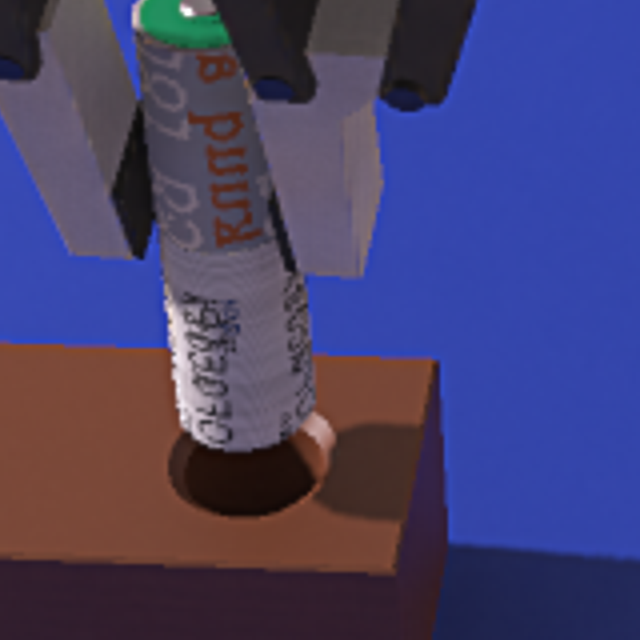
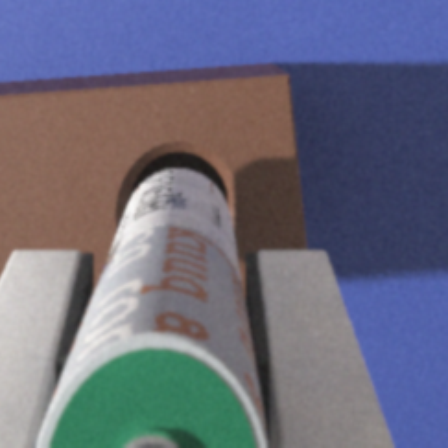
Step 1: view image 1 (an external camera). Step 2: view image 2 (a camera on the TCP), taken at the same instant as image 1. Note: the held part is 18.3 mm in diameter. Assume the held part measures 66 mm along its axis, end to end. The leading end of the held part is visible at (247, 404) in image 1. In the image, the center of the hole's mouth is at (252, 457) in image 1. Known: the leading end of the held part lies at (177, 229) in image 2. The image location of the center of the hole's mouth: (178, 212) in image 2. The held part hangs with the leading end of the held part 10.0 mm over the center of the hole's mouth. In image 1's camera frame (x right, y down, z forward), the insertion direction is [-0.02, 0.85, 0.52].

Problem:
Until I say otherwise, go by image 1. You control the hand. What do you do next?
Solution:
It's lined up and straight, so push it straight in.
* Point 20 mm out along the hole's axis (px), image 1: (241, 347)
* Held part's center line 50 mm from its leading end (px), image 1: (217, 107)
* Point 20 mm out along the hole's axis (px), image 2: (174, 247)
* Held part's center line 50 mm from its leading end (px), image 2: (162, 380)
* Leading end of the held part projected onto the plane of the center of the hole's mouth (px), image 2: (179, 213)
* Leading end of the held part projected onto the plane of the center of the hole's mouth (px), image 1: (253, 458)

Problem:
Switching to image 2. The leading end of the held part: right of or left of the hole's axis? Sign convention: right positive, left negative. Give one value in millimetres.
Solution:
0.1
